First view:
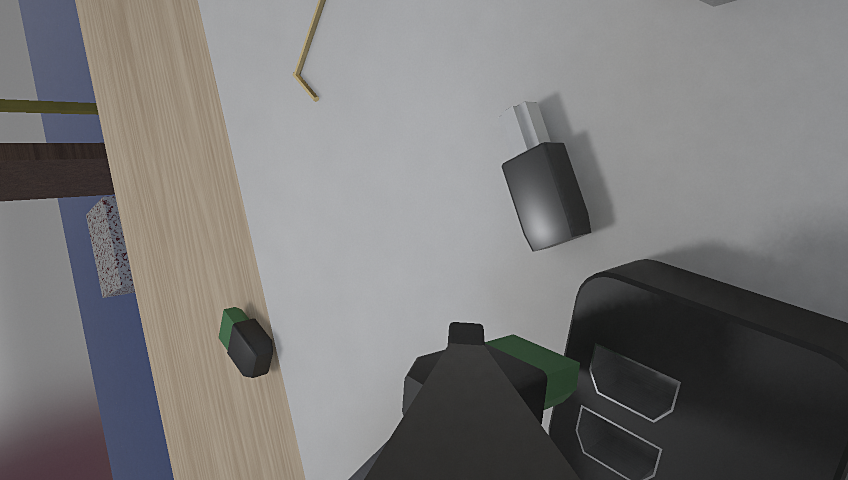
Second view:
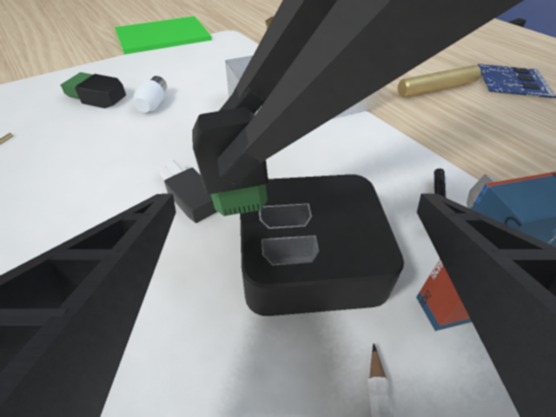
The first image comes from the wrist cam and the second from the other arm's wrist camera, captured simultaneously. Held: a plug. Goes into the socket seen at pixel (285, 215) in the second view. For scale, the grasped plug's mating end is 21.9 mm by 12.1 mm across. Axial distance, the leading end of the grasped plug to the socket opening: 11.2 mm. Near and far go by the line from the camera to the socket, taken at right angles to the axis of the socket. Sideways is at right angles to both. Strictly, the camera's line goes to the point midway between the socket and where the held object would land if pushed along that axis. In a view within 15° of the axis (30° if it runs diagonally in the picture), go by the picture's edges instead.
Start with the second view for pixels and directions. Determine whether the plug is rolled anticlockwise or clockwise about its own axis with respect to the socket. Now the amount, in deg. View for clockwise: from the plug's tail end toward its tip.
5° anticlockwise
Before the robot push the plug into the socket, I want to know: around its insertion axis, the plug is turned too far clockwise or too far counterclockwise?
Too far counterclockwise
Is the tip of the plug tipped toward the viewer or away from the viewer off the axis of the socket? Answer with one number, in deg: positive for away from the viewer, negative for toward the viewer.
-1
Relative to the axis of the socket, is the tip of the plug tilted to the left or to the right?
Right
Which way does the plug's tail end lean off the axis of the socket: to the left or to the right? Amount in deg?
4° left
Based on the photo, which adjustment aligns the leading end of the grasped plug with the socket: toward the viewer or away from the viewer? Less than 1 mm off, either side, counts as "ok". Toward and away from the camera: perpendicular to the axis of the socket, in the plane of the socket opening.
Away
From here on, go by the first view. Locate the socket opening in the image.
x=630, y=384
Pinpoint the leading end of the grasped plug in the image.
x=542, y=368
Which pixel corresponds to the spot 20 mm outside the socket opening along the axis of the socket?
x=590, y=410
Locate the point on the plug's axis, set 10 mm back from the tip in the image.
x=518, y=377
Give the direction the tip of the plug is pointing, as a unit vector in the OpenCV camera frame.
[0.75, -0.08, 0.66]
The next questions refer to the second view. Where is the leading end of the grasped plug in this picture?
x=241, y=203
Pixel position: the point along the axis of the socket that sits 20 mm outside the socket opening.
x=286, y=183
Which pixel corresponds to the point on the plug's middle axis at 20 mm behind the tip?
x=233, y=165
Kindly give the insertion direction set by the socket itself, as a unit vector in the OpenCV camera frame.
[-0.01, 0.68, 0.73]
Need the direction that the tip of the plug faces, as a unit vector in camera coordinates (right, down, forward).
[0.07, 0.69, 0.72]
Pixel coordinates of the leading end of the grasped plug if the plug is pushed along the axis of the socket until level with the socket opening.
x=242, y=220
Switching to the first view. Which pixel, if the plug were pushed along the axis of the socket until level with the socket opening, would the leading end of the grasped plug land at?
x=565, y=357
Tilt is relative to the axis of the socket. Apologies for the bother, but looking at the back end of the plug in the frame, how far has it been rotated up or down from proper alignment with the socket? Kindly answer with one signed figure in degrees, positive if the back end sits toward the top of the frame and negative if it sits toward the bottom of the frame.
+4°
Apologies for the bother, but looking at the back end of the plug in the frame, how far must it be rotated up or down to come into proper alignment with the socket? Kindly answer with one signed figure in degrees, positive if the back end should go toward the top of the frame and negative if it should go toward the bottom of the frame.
-4°
